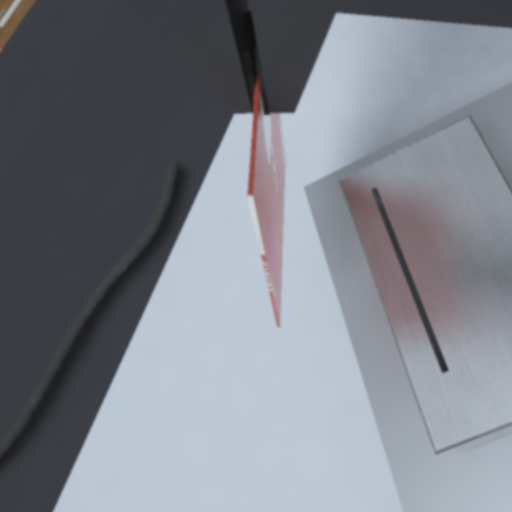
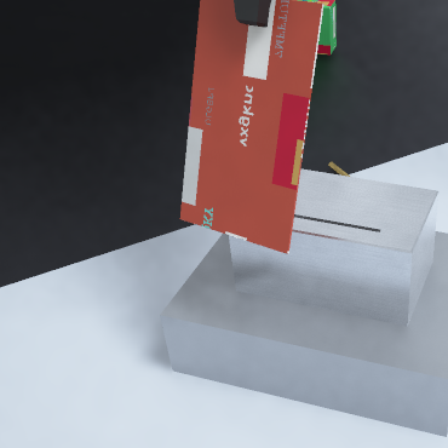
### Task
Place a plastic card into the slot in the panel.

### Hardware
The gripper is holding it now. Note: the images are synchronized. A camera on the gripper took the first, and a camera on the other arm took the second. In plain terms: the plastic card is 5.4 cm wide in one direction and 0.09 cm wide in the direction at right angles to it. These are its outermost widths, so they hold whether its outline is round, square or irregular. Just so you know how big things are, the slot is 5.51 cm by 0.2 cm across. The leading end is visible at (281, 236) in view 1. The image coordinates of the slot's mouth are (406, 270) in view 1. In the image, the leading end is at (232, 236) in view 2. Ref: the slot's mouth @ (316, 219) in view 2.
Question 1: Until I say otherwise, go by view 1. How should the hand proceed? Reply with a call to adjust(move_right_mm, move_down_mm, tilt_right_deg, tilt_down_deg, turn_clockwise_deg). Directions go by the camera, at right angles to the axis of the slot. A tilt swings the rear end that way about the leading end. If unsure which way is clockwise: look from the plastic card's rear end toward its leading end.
adjust(36.3, 12.3, -24, 5, -16)
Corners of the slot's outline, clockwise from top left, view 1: (371, 190), (376, 187), (448, 369), (441, 372)
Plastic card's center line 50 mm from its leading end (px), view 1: (271, 156)
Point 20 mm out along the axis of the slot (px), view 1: (383, 254)
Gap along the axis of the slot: 7.8 mm
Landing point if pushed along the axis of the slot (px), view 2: (234, 252)
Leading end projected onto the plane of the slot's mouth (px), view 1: (293, 242)
